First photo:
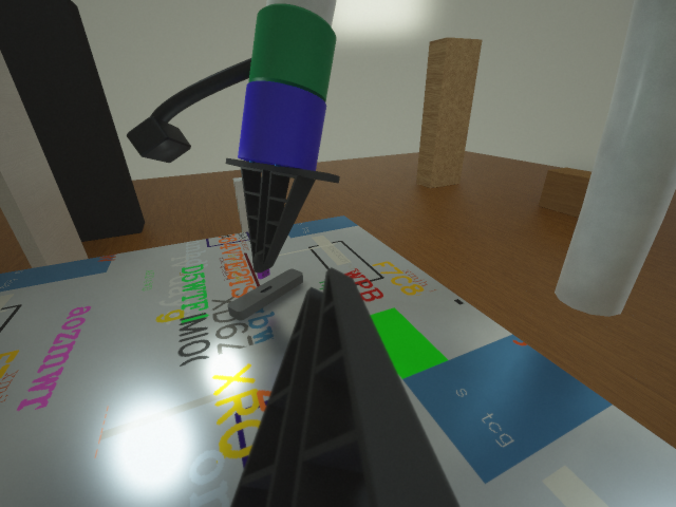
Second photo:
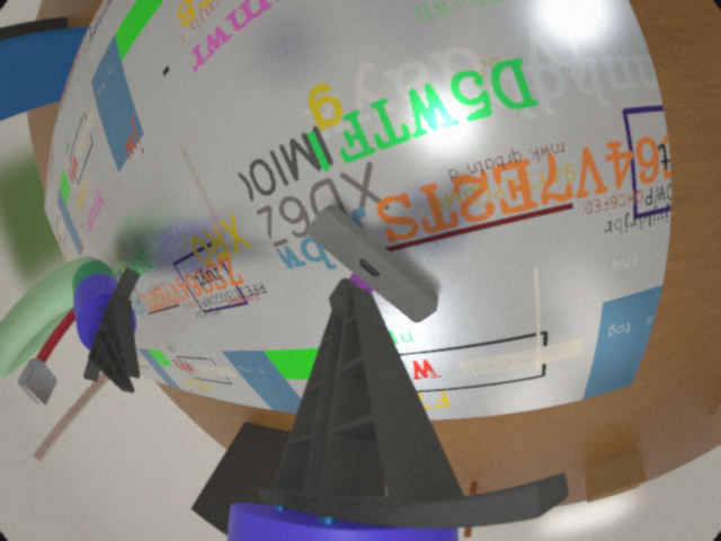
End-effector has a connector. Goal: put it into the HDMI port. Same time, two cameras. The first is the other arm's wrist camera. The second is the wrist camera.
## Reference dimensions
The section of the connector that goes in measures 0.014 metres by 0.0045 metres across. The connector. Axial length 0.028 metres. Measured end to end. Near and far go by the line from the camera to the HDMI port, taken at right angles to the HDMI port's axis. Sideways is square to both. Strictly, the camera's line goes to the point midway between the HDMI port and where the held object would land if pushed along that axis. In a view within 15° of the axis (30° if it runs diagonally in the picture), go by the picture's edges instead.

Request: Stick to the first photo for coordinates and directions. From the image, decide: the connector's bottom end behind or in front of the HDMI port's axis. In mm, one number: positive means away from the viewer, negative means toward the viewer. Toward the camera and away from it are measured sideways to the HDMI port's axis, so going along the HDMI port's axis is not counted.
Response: 0
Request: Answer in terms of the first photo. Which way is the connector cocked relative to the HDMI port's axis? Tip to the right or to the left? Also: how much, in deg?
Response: 0 deg
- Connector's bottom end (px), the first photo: (264, 276)
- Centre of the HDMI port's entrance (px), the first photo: (266, 289)
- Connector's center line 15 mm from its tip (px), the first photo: (262, 263)
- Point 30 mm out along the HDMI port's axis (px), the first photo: (263, 264)
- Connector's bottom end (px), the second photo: (361, 283)
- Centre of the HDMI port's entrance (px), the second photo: (368, 268)
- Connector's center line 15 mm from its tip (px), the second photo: (352, 299)
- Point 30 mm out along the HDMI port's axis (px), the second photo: (352, 299)
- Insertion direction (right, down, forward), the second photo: [0.29, -0.50, 0.82]
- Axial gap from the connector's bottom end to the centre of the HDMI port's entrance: 16 mm
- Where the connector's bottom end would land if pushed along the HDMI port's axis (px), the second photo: (368, 268)
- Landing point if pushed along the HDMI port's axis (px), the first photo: (266, 289)
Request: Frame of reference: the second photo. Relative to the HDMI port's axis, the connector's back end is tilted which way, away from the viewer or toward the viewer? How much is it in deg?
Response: 0 deg
